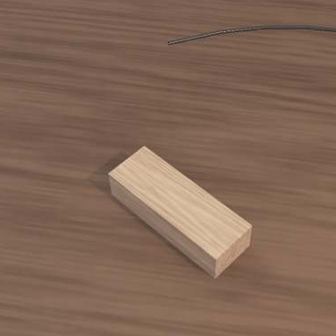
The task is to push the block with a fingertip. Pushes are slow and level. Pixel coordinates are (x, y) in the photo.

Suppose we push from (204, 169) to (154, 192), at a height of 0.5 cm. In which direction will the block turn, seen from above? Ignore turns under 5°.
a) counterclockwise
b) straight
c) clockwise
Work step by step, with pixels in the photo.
In the photo, it goes mostly left.
The center of mass is at (178, 209). Projected to the push's height, it's at (178, 215).
The push's line passes above the center of mass.
Pushing left, above the center of mass, turns it counterclockwise.
Answer: a
